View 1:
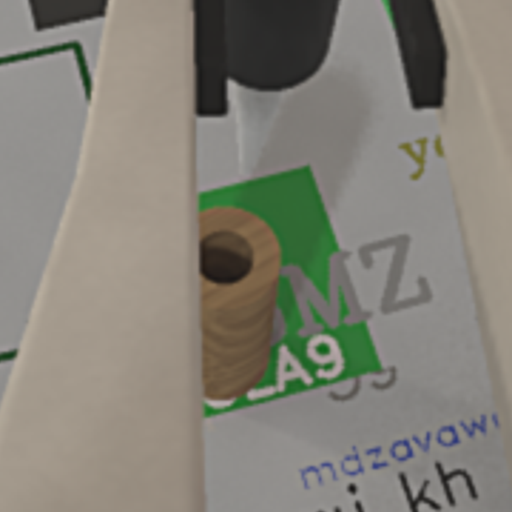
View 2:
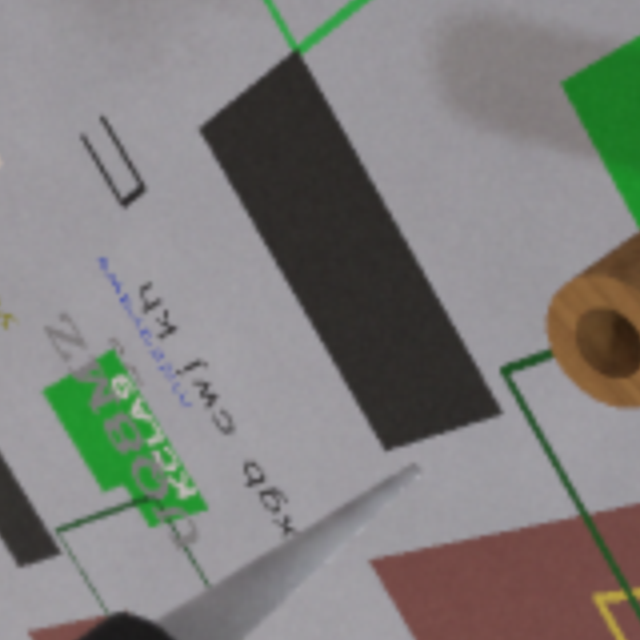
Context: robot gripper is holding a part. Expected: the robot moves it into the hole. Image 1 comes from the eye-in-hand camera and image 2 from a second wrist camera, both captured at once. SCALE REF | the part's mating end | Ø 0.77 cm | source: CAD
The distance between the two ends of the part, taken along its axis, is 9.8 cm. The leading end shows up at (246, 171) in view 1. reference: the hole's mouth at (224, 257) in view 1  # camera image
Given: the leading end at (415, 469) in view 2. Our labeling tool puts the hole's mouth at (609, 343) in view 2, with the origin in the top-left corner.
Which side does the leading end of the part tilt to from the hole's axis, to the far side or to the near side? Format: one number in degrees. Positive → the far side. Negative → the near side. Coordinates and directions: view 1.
5
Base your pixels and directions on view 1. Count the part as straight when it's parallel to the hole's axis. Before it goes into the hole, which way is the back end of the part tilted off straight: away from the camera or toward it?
The back end is tilted 5° toward the camera.
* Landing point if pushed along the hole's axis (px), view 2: (615, 324)
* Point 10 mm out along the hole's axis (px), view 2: (543, 390)
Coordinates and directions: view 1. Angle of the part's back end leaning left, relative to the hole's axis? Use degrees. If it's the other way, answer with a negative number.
-2
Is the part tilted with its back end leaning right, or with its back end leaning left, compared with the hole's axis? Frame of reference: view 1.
Right
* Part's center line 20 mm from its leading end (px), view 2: (282, 570)
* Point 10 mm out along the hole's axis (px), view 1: (225, 227)
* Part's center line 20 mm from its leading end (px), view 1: (256, 106)
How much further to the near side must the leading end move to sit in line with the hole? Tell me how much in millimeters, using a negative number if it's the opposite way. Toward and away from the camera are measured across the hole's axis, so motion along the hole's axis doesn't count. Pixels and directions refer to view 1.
-1.3
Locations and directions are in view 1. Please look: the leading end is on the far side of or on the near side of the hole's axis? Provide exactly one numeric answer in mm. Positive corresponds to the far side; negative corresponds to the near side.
-1.3
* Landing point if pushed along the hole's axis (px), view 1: (240, 266)
